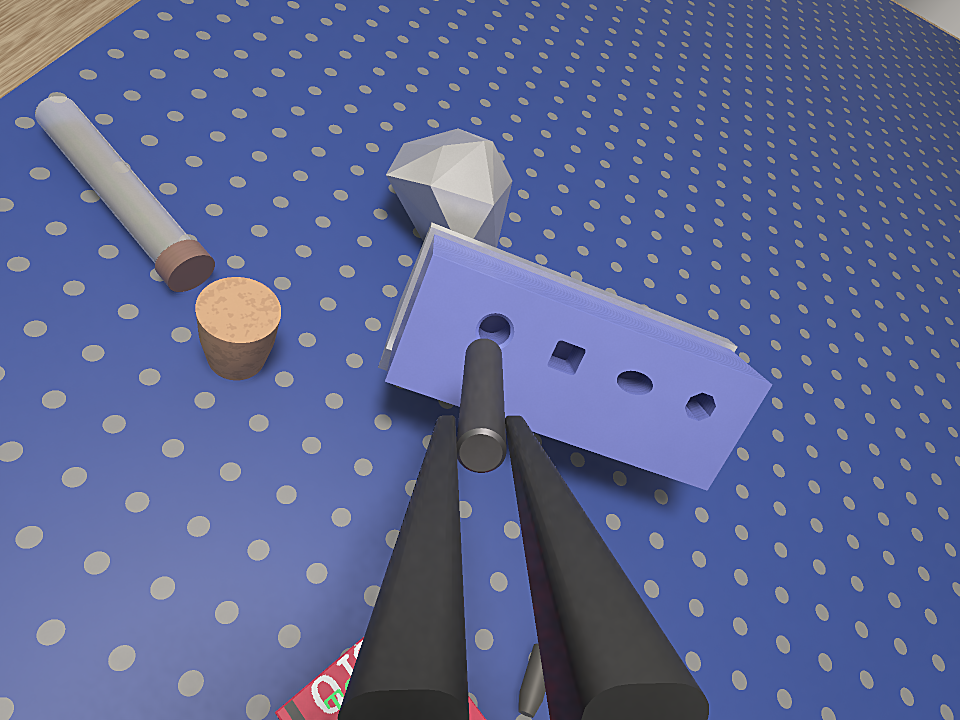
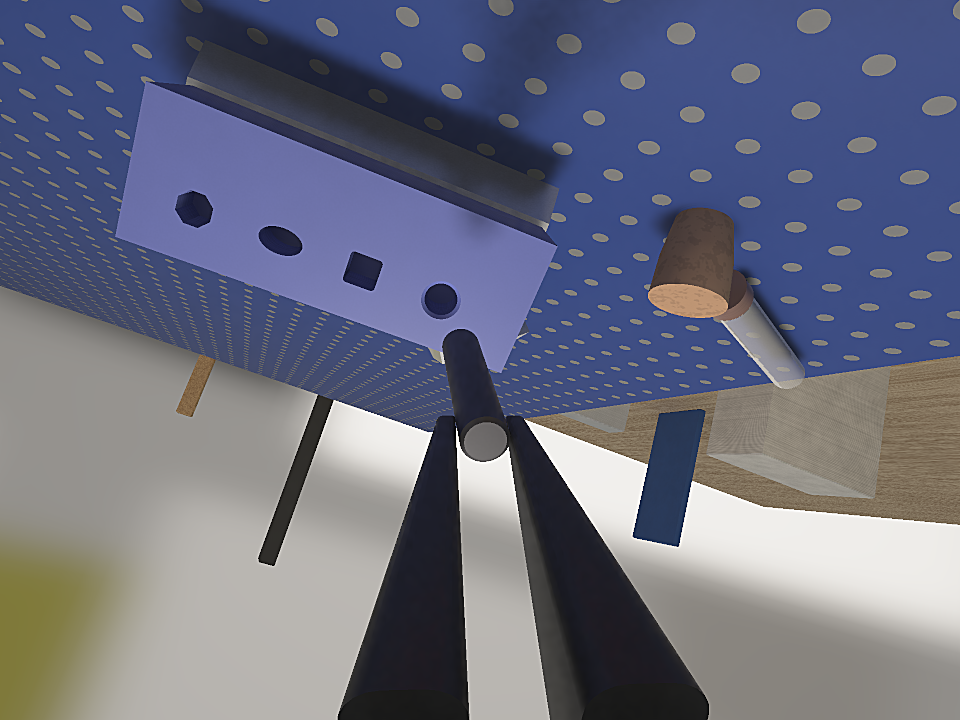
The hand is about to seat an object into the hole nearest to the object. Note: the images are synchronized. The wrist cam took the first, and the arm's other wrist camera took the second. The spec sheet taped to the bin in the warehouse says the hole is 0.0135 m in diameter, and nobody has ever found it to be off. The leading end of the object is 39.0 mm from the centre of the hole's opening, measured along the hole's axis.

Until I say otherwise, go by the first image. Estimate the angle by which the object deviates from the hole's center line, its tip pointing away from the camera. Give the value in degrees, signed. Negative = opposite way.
0.9
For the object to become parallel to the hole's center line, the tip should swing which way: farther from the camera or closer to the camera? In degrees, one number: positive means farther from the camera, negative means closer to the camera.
-0.9
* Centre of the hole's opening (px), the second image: (441, 300)
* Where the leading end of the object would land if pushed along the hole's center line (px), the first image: (478, 320)
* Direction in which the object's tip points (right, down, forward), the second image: [-0.12, -0.37, 0.92]
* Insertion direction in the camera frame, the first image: [-0.05, -0.37, 0.93]
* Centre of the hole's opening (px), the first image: (494, 331)
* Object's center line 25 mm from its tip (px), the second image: (467, 372)
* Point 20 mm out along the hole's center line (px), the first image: (498, 348)
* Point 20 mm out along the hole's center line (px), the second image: (440, 315)
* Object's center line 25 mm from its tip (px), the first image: (482, 382)
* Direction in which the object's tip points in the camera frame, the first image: [0.02, -0.37, 0.93]
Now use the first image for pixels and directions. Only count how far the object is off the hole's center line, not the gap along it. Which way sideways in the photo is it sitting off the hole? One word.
left
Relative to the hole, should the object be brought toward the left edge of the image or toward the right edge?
It should be brought toward the right edge.
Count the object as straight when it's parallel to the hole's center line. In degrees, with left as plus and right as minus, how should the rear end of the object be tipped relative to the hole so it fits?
-3.8°
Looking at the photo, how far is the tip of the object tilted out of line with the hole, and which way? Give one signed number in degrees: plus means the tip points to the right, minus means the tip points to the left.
3.8°
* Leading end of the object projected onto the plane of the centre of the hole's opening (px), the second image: (458, 312)
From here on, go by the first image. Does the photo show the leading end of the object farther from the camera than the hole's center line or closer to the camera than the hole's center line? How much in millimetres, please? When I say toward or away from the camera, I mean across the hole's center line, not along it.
6 mm closer
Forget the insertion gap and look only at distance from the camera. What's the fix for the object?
Move it away from the camera.
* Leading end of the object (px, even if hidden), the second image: (460, 345)
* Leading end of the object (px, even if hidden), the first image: (483, 354)
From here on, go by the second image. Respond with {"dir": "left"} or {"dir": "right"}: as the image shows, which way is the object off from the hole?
{"dir": "right"}
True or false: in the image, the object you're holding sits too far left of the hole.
False
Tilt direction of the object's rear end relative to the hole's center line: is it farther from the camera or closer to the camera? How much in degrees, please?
0.2° farther
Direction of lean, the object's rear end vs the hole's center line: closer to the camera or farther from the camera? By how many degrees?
0.2° farther
